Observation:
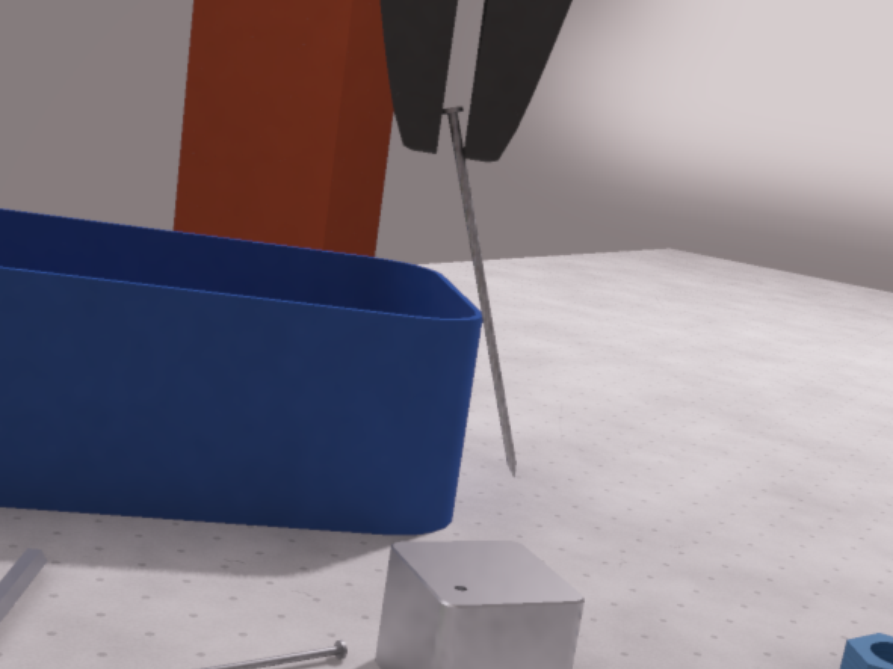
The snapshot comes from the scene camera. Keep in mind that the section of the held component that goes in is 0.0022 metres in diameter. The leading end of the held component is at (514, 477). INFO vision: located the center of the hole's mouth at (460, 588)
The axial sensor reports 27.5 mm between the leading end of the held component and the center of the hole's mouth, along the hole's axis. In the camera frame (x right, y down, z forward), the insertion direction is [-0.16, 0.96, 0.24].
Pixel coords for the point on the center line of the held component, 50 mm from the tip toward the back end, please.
(476, 254)

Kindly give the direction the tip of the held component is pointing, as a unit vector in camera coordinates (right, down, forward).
[0.16, 0.97, 0.21]

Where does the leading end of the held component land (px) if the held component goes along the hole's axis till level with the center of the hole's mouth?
(495, 591)

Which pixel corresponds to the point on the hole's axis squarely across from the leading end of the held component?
(478, 473)

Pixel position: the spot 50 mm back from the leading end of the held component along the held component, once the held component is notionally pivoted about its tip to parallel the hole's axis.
(550, 255)

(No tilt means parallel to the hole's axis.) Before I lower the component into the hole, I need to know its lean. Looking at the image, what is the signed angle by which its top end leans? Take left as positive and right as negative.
18°

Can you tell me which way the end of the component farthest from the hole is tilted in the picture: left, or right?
Left

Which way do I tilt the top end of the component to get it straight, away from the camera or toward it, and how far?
Toward the camera, 2 degrees
